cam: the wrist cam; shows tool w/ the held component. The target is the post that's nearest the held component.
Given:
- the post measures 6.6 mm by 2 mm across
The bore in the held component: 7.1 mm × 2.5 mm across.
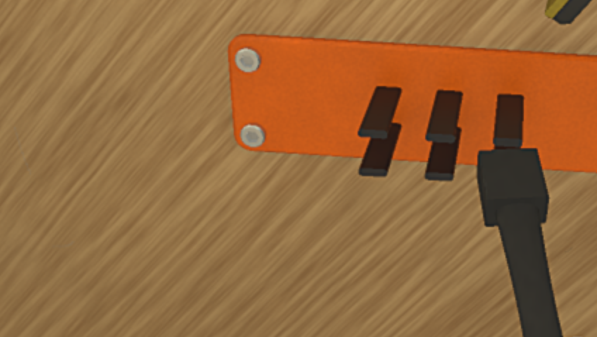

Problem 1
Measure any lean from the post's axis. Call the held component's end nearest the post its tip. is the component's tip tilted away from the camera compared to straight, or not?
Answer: no

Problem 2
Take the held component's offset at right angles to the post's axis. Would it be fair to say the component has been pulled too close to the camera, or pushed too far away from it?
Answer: pulled

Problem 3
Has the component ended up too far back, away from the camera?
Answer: No

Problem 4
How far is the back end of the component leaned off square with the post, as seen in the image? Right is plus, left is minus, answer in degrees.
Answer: 11°

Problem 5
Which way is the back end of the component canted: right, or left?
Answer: It's canted right.
